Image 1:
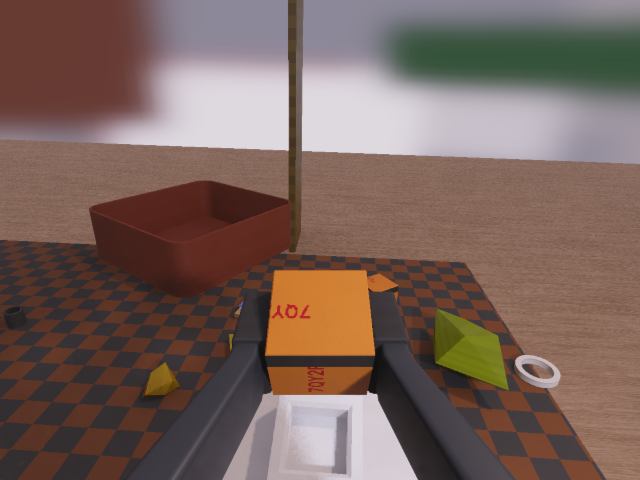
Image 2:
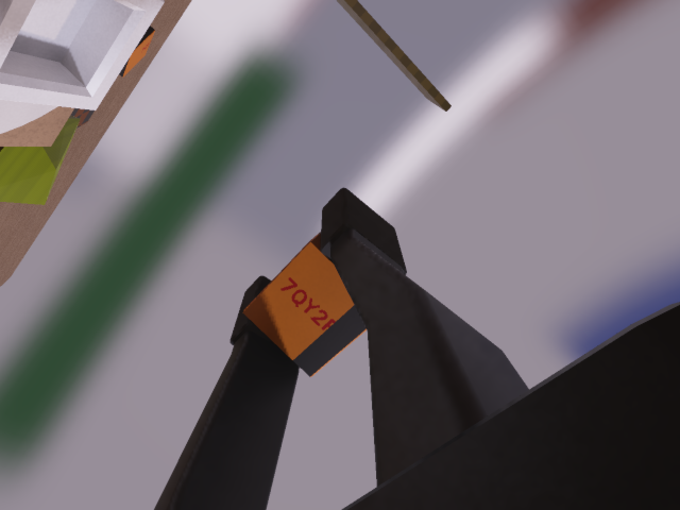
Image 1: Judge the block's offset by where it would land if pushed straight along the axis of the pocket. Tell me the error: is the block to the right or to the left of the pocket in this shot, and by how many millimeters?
To the right, 1.2 millimeters
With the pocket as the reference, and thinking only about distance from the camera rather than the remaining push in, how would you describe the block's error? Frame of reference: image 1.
Closer to the camera than the target
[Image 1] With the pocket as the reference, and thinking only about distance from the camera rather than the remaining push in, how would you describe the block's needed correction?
Further from the camera
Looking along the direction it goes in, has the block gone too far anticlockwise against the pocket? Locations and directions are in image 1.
Yes
